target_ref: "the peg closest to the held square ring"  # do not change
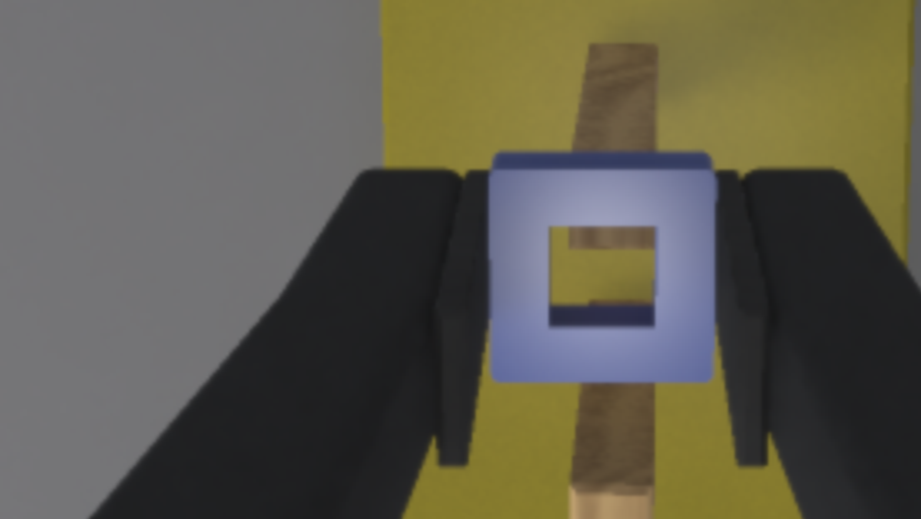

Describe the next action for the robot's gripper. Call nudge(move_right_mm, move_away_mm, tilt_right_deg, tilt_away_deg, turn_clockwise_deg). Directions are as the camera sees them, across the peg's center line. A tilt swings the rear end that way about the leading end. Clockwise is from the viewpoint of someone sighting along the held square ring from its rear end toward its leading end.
nudge(0.4, -3.2, -2, -1, 0)
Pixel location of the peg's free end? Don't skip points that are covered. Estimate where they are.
(611, 210)
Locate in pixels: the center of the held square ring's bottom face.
(602, 255)
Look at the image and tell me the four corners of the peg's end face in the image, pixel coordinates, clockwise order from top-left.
(575, 175), (647, 175), (647, 244), (576, 244)
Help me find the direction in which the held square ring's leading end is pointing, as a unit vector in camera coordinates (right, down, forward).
[0.00, -0.18, 0.98]
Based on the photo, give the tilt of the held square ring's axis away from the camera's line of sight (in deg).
20
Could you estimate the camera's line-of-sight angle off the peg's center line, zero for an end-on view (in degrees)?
18
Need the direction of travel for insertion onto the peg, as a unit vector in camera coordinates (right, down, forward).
[0.03, -0.17, 0.98]
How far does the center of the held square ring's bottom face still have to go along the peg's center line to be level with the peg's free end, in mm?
1.6 mm
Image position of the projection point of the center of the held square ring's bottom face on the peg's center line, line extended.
(611, 216)
